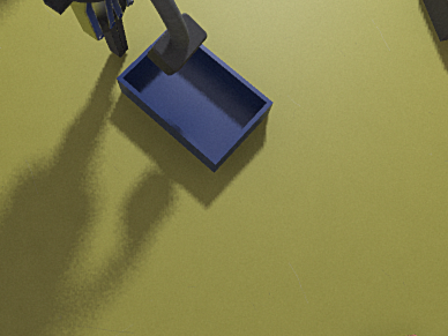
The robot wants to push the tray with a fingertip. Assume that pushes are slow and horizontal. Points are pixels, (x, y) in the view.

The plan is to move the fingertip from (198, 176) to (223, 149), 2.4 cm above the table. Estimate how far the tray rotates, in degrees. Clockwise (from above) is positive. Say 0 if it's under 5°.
-13
